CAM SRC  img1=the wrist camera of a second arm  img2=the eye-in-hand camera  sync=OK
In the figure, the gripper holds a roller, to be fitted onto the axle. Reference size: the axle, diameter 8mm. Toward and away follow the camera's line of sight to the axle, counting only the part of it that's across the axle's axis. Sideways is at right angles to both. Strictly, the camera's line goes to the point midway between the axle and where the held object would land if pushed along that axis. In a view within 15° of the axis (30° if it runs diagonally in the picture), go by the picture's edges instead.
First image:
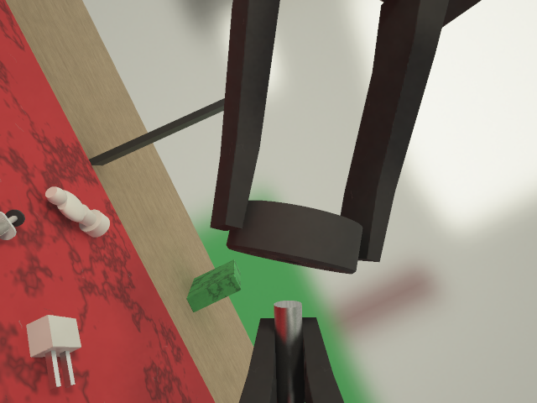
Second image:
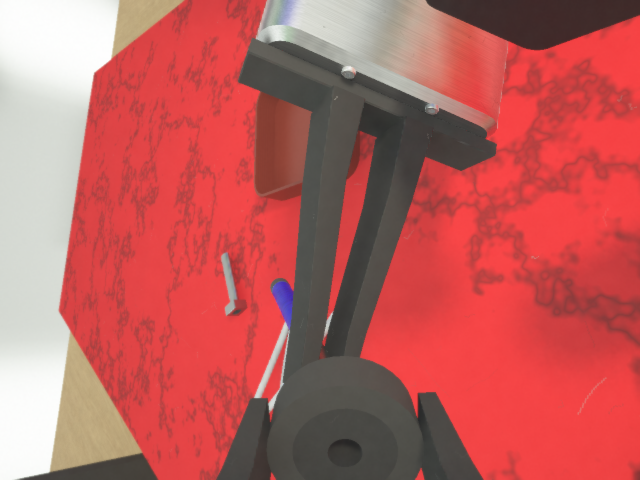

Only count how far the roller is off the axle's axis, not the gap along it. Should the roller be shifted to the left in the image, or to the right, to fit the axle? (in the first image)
It should be shifted to the left.
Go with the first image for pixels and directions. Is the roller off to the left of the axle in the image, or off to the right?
It's off to the right.
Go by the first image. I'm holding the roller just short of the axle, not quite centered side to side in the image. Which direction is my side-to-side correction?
Leftward.
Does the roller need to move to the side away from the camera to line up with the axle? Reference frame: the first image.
No
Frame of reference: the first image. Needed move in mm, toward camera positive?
0.9 mm
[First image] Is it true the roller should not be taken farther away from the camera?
Yes
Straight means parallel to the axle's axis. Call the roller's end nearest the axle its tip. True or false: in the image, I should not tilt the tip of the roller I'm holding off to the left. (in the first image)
True
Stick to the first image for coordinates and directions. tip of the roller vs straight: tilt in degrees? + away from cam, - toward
-10.4°
